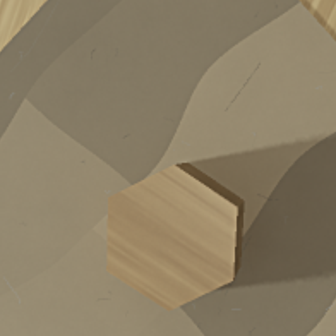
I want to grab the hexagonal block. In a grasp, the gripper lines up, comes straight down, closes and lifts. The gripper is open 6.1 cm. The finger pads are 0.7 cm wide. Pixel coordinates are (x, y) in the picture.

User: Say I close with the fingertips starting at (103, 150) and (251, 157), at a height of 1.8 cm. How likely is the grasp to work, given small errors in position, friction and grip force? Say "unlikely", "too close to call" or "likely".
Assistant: unlikely
